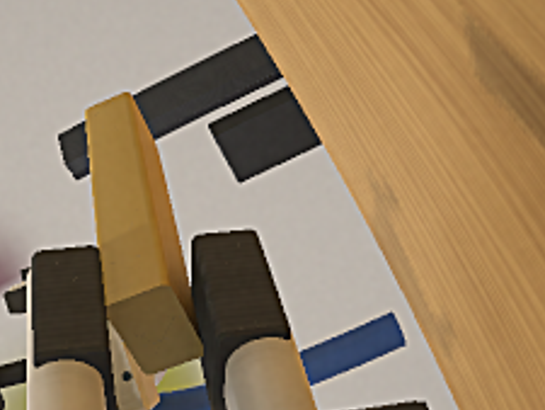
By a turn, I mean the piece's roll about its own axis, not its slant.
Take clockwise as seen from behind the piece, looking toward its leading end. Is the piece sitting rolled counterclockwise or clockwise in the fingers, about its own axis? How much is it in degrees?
Counterclockwise, 20°

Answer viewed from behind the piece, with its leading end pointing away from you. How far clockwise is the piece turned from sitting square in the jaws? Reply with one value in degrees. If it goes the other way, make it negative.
-20

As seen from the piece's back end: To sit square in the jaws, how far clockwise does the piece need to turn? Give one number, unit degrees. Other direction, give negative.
20
